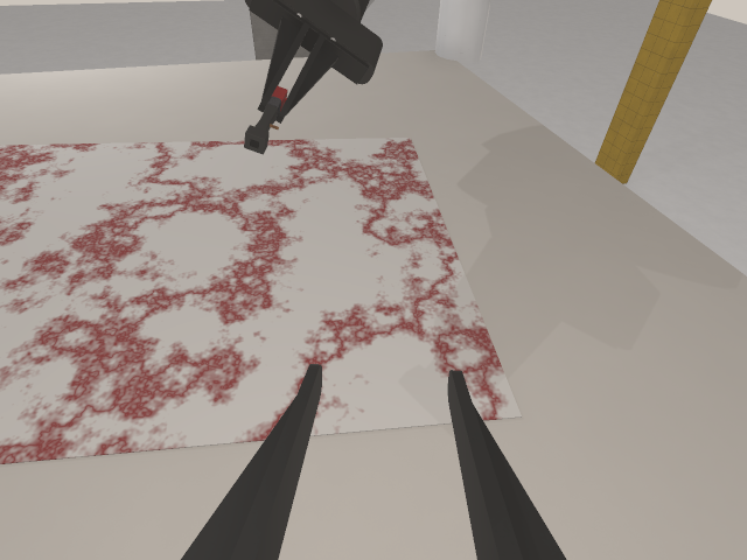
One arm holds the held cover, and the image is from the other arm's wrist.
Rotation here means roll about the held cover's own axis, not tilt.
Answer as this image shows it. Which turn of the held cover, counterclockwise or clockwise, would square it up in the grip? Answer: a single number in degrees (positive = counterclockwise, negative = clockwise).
-15
